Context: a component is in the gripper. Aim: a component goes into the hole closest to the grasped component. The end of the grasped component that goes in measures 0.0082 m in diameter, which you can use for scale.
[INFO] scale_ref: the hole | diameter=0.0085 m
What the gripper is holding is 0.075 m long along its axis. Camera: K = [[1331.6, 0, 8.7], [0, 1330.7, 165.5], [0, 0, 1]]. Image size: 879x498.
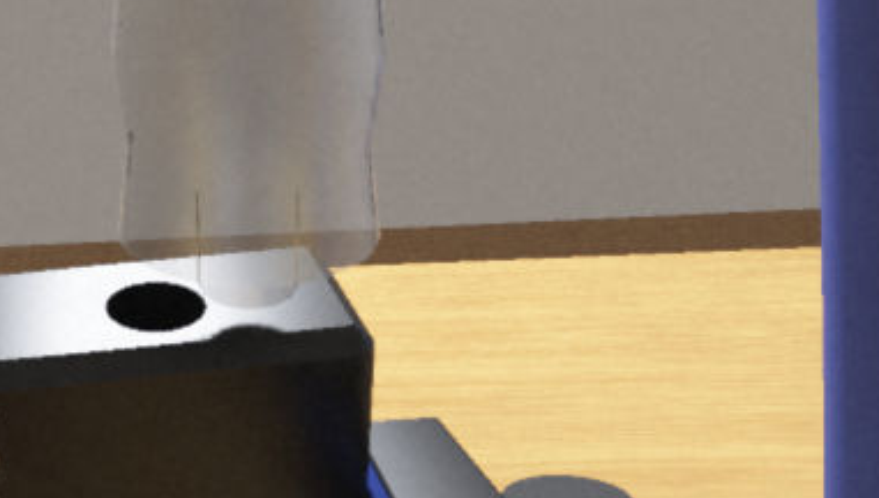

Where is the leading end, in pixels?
[247, 286]
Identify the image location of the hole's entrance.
[155, 306]
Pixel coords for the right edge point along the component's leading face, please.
[294, 286]
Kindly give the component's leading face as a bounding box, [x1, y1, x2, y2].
[200, 265, 294, 308]
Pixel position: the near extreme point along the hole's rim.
[154, 331]
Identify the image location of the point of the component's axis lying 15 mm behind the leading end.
[246, 117]
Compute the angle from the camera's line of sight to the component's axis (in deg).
62.5
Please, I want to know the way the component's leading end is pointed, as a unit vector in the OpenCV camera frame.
[0.07, 0.92, 0.38]
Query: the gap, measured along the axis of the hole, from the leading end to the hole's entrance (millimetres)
3.1
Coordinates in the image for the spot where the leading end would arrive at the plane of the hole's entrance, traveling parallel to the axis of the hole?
[247, 318]
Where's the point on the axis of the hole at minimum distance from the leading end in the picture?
[154, 274]
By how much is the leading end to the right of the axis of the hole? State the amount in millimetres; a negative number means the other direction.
7.7
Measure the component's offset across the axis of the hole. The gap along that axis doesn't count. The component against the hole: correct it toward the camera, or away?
away
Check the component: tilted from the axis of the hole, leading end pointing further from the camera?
No
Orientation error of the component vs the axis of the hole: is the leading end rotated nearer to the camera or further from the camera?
Nearer
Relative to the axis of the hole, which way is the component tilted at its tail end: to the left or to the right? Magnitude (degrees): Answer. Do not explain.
0.5 deg left
